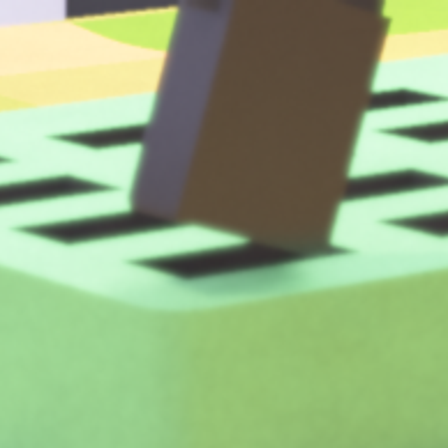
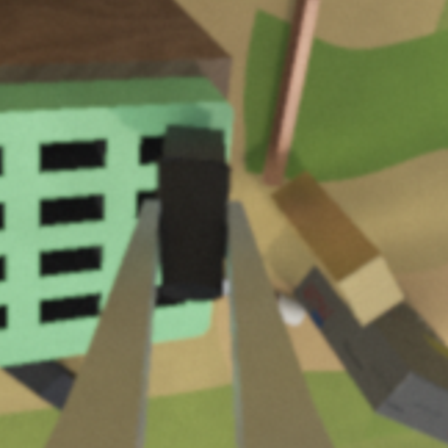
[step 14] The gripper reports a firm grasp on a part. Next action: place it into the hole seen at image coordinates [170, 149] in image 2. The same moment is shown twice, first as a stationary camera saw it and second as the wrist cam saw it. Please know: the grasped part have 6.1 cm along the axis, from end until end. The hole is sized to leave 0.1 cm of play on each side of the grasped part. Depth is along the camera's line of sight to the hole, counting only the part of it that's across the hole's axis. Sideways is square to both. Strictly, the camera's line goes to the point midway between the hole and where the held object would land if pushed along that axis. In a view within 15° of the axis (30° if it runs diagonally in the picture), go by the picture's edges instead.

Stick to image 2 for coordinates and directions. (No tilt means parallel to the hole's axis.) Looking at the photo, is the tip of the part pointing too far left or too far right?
It's pointing too far right.
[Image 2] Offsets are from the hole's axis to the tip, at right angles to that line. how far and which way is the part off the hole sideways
6.1 mm right
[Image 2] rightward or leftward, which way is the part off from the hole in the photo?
rightward
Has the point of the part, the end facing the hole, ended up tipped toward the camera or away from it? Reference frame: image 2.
Away from it
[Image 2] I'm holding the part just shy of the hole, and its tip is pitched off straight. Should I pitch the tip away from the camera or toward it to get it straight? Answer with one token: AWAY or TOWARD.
TOWARD
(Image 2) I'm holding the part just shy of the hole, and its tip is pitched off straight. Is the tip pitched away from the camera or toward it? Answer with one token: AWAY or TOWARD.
AWAY
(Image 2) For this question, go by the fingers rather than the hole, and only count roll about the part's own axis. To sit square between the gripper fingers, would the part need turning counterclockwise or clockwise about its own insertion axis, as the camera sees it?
Counterclockwise
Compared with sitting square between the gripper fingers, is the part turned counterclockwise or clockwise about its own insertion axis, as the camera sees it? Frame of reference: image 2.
Clockwise
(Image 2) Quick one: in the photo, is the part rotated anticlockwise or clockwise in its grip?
It's rotated clockwise in its grip.
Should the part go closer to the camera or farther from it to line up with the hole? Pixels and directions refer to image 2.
Farther
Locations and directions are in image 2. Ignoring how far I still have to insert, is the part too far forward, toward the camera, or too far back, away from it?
It's too far forward.
